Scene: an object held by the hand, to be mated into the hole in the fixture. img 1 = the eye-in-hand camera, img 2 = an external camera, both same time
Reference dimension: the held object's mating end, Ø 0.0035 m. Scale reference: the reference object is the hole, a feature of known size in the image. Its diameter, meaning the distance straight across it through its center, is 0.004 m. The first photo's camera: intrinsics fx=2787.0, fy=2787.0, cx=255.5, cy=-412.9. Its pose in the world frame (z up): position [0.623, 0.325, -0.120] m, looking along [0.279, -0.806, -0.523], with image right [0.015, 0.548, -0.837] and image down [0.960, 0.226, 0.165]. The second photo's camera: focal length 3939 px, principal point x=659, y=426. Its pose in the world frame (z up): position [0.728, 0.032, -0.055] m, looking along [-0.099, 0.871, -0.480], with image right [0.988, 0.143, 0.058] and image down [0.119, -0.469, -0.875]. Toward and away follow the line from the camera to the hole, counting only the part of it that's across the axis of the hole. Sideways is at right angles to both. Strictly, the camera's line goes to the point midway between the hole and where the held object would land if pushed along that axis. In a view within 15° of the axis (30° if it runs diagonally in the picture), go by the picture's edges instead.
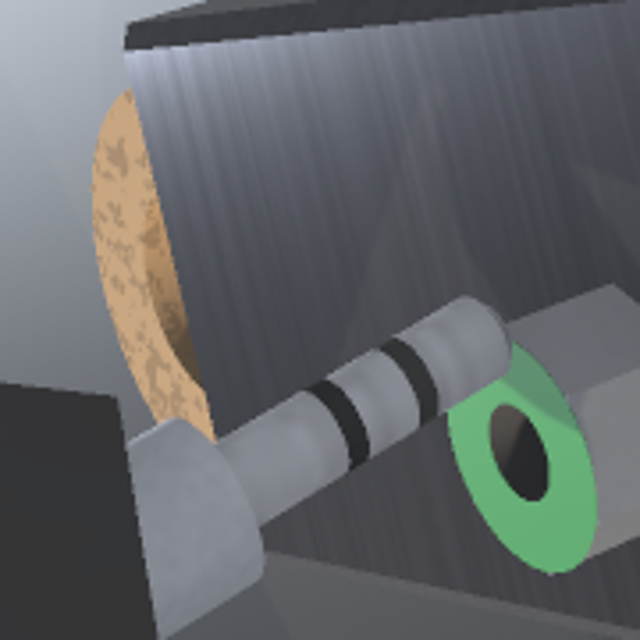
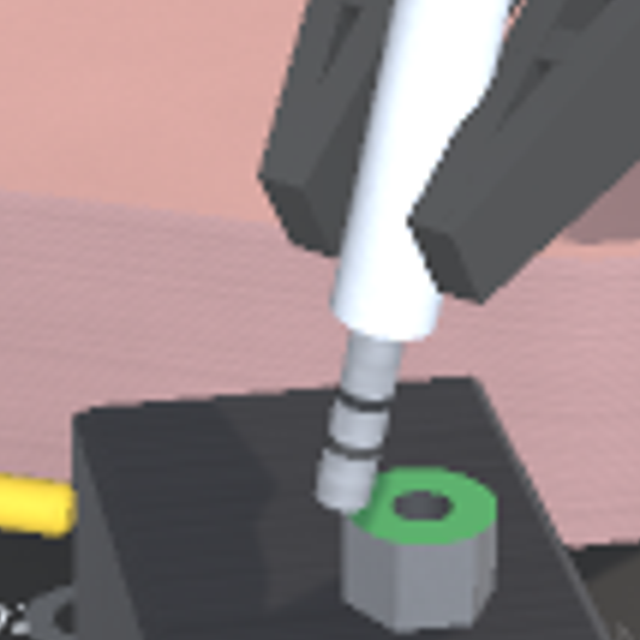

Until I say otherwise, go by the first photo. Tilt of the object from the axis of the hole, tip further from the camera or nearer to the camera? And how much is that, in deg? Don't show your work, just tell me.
nearer, 5°
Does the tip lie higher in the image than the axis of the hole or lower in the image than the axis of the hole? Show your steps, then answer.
Tip at x=492, y=330, hole at x=519, y=452
Gap along the axis ≈ 0.4 mm
Pushed straight in, it lands at x=499, y=327
Its miss has a component of 123.5 px toward the top of the picture
Scale that way ≈ 25.7 px/mm
Offset = 123.5 / 25.7 = 4.8 mm
=> higher
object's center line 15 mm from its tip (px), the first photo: x=189, y=512
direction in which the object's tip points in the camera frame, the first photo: [0.81, -0.33, 0.49]
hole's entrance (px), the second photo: x=421, y=506
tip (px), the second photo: x=340, y=503
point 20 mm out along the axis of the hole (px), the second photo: x=431, y=226
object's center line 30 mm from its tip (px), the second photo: x=434, y=82
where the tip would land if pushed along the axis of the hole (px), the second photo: x=340, y=507
